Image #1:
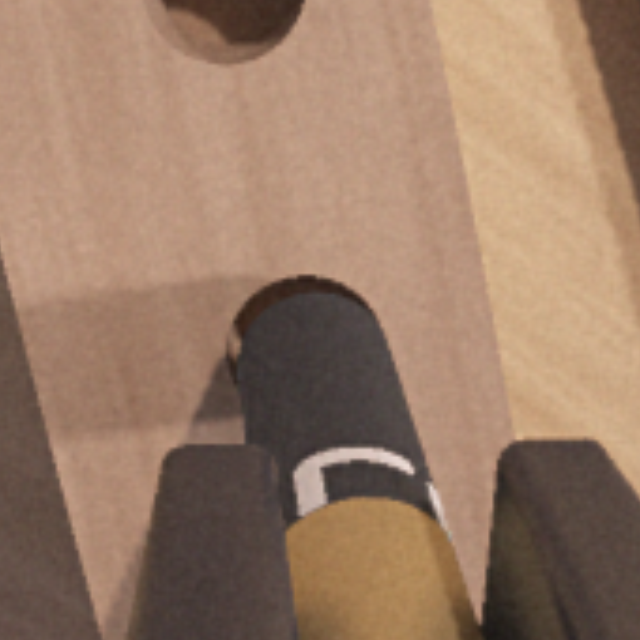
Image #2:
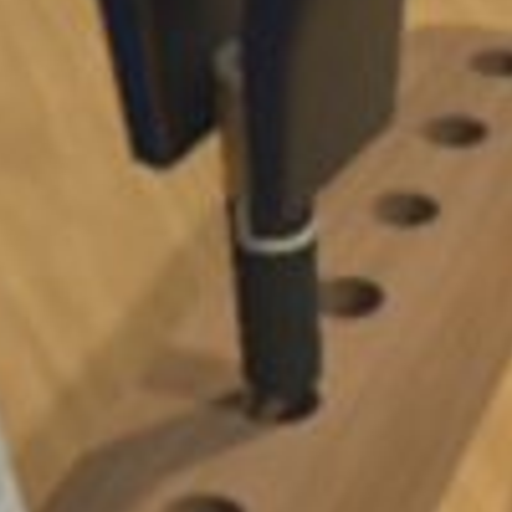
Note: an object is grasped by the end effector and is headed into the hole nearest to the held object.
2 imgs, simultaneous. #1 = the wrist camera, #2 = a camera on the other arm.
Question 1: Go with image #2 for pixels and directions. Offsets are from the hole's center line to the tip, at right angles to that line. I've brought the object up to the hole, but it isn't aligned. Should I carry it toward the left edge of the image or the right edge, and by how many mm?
The left edge, 1 mm

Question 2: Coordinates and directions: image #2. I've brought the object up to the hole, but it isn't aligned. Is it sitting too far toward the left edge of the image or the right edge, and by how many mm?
The right edge, 1 mm

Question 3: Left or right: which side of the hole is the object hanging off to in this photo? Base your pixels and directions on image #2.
right

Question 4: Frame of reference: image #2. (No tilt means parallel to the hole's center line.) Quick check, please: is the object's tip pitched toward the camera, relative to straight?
No

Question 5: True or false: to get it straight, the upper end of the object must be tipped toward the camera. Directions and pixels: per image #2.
False

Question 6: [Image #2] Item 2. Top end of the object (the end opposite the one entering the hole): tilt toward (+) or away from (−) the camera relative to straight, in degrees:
8°
